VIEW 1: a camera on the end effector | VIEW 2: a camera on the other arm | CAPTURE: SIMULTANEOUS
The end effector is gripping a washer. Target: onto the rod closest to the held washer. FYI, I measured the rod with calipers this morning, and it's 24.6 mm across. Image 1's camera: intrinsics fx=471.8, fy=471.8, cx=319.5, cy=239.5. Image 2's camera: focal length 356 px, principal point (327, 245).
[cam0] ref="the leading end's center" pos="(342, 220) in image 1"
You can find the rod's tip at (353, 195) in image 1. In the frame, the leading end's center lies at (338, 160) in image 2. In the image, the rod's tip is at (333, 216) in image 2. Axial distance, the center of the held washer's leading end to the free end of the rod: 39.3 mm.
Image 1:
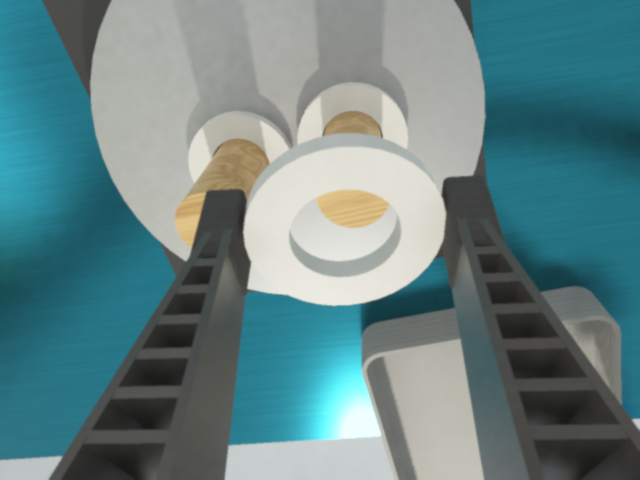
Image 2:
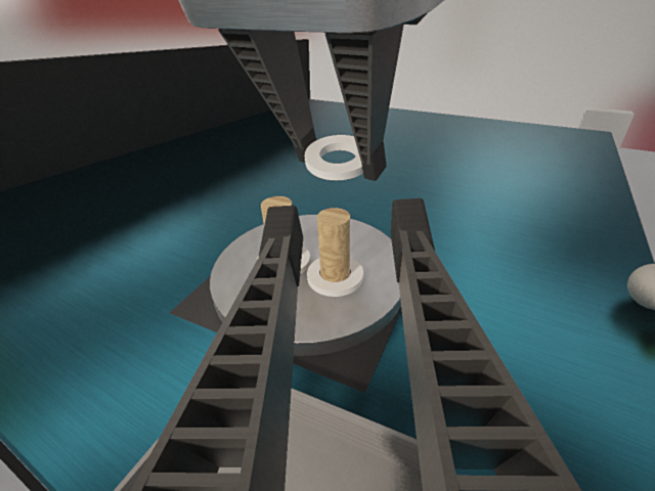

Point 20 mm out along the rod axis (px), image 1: (354, 224)
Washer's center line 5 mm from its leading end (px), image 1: (344, 233)
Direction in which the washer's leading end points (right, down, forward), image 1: [-0.05, -0.64, 0.77]
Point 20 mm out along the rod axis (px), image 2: (333, 192)
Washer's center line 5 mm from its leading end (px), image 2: (338, 154)
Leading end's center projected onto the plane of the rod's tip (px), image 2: (339, 208)
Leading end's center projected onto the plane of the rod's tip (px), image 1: (344, 162)
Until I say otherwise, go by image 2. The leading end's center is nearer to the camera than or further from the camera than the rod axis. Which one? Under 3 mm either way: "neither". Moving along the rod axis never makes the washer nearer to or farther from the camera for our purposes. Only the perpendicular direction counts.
Further
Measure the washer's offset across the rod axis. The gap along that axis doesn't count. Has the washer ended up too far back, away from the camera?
Yes
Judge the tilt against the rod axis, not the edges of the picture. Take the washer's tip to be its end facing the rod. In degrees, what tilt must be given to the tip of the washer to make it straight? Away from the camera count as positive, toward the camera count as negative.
-11.1°
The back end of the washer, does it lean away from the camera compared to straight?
No
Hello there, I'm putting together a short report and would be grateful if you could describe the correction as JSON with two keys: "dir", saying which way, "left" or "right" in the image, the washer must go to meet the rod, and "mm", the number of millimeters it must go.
{"dir": "left", "mm": 5}
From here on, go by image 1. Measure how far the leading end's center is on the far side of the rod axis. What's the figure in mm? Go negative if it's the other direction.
-11
